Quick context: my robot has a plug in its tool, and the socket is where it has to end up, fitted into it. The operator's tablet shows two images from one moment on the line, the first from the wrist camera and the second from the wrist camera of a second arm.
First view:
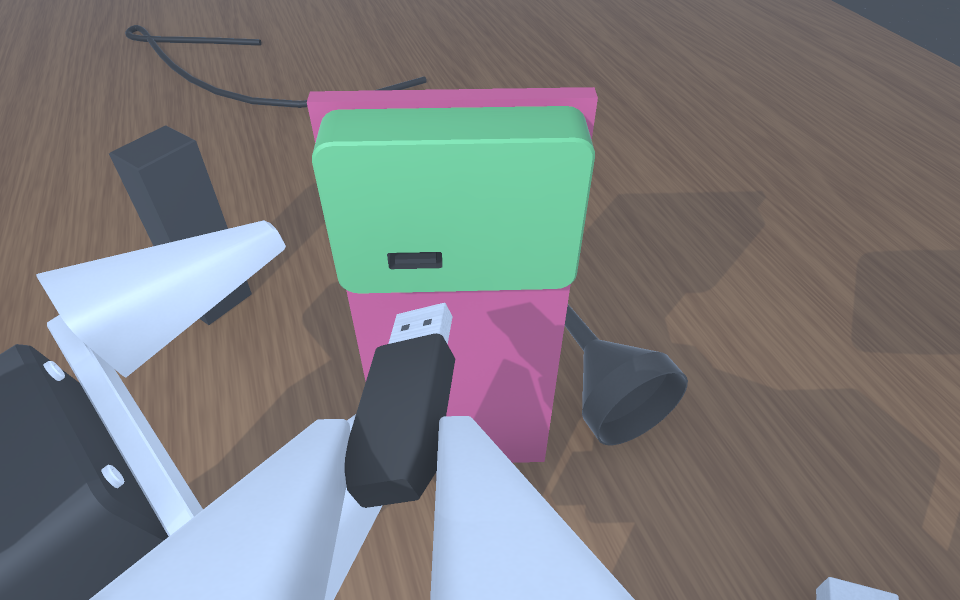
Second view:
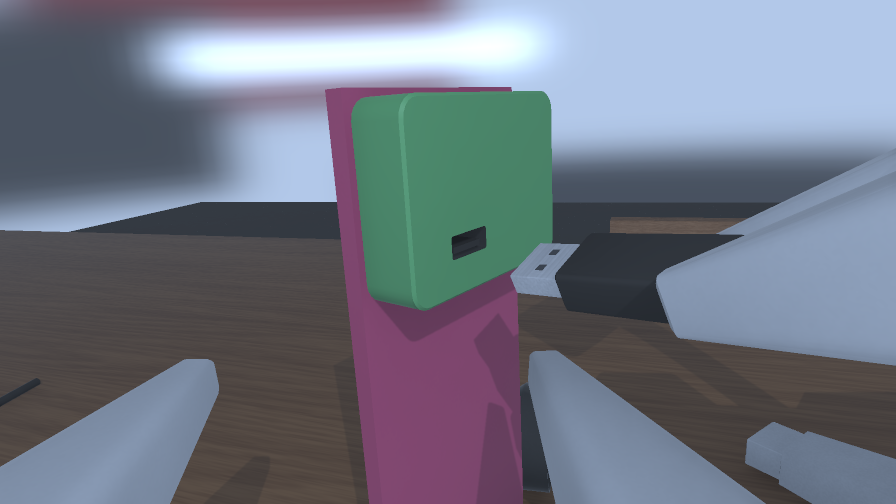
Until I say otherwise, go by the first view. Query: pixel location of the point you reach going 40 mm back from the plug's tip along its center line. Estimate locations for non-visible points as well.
(389,465)
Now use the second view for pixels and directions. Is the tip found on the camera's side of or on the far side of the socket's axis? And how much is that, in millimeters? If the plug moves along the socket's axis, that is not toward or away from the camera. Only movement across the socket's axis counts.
far side, 4 mm
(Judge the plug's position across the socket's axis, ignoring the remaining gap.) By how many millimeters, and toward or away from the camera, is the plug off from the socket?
4 mm away from the camera.
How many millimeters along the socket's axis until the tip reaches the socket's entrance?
13 mm
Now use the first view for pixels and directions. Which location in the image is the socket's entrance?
(415,260)
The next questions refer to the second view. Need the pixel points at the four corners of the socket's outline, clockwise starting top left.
(451,236), (485,225), (486,247), (452,260)
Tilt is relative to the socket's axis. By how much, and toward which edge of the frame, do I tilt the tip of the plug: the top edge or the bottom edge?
4° toward the top edge
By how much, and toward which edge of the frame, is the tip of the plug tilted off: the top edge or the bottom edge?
4° toward the bottom edge
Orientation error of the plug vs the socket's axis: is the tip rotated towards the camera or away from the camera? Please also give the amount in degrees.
away, 8 deg
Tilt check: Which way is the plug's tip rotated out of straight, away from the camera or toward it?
The tip is rotated 8° away from the camera.
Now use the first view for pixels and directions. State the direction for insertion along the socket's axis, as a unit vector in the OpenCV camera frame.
[-0.03, -0.72, 0.70]
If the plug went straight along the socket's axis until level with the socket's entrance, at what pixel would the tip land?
(426,274)
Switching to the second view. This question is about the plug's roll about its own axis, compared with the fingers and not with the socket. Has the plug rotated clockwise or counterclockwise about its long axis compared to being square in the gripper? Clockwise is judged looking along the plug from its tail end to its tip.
counterclockwise
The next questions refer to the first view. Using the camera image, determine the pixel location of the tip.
(424,315)
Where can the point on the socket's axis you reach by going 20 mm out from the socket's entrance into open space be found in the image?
(411,324)
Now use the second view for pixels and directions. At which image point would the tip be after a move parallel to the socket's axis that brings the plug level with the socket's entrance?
(476,260)
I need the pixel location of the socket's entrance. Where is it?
(469,242)
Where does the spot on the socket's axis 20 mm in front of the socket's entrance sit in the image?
(552,252)
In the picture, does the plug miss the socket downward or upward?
It misses downward in the picture.
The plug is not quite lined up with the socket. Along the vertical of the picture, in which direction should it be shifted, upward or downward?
Upward
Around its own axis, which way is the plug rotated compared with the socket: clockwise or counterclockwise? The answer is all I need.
counterclockwise
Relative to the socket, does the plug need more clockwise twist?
Yes.
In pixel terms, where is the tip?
(528,267)
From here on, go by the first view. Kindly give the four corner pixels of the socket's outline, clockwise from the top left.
(386,252), (441,251), (442,268), (389,269)
